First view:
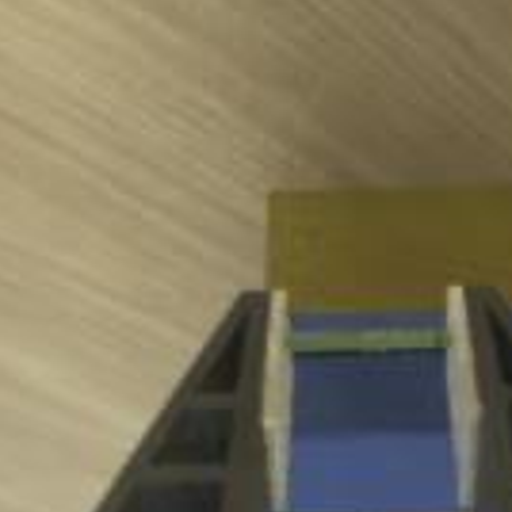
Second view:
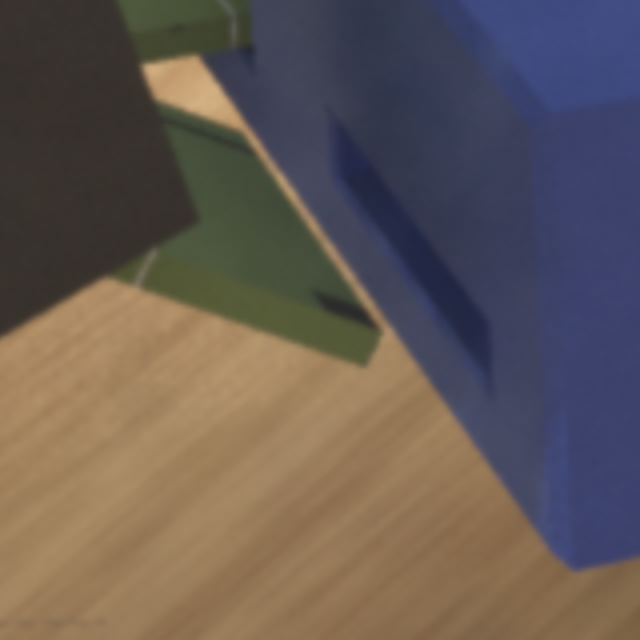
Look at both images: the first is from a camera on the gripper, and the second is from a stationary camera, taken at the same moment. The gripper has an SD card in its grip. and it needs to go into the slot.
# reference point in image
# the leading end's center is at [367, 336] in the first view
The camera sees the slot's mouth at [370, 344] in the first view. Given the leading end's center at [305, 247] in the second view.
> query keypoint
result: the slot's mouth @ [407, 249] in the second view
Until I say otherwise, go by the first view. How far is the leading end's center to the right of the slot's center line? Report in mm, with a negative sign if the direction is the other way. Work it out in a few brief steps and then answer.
Leading end at [367, 336], slot at [370, 344]
Gap along the axis ≈ 5.6 mm
Pushed straight in, it lands at [367, 352]
Its miss has a component of 2.6 px to the left
Scale that way ≈ 5.75 px/mm
Offset = 2.6 / 5.75 = 0.5 mm
So: -0.5

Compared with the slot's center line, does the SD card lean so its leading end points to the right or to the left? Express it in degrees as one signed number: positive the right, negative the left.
0

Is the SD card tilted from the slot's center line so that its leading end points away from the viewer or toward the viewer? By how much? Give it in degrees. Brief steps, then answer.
Leading end at [367, 336]
30 mm back along its center line: [368, 341]
If it were straight, that would be at [364, 232]
The difference has a component of 92.2 px toward the viewer
At about 5.78 px/mm, that's 92.2 / 5.78 = 16.0 mm
Its tail end leans asin(16.0 / 30) = 32° that way, so its leading end points away from the viewer
So: 32° away

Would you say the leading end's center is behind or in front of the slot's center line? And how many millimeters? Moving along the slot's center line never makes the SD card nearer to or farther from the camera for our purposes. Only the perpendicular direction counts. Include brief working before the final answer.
The first view: leading end at [367, 336], slot at [370, 344]
The second view: leading end at [305, 247], slot at [407, 249]
Let g be the gap along the axis, d the offset away from the first view's camera, and s the offset to the right in the first view
s ≈ -0.4 mm
In the first view it looks 1.4 mm out along the axis: 0.5 g + 0.86 d = 1.4
In the second view it looks 5.1 mm out along the axis: 0.97 g + 0.12 d + 0.22 s = 5.1
Solving: g = 5.5 mm, d = -1.6 mm
So: 1.6 mm in front
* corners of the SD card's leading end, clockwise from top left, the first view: [296, 331], [438, 328], [438, 340], [296, 344]
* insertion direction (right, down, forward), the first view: [0.07, 0.45, 0.89]
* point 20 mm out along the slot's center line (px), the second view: [30, 326]
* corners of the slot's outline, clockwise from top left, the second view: [328, 112], [487, 326], [491, 394], [333, 177]
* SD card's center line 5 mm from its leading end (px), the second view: [221, 217]
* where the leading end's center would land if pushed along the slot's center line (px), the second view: [408, 226]

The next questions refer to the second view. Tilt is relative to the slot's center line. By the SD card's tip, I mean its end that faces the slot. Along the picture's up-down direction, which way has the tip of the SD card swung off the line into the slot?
Downward

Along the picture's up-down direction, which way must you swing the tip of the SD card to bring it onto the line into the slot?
Upward

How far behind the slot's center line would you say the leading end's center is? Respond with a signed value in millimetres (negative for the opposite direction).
-1.2

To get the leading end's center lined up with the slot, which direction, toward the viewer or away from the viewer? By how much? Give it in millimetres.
1.2 mm away
